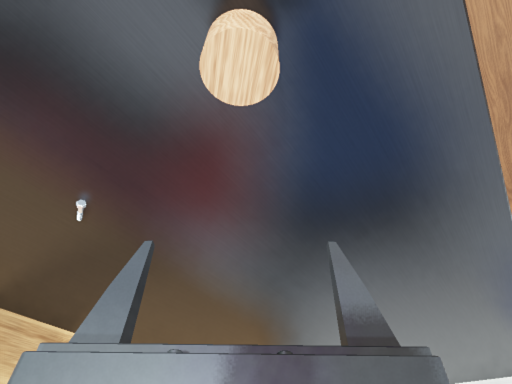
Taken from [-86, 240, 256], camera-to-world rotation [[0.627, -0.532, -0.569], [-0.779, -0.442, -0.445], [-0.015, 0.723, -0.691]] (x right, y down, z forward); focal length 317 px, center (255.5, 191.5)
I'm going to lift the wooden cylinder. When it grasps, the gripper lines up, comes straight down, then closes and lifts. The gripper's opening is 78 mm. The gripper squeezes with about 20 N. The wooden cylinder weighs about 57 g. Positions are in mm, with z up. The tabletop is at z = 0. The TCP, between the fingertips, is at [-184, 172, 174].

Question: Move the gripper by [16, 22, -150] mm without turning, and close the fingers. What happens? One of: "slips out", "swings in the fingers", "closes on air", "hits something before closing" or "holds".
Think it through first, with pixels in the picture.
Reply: Open fingertips: [185, 47] and [294, 46]
Their height above the table: 24 mm
Way in: clear.
The fingers overlap it by 14 mm from their tips.
Width at the pads: 54 mm
Once gripped, the pads press on it about 15° from head-on.
Weight: about 57 g
Center of mass: [240, 59], 11 mm horizontally from the middle of where it's gripped
The pads can hold that.
Answer: holds
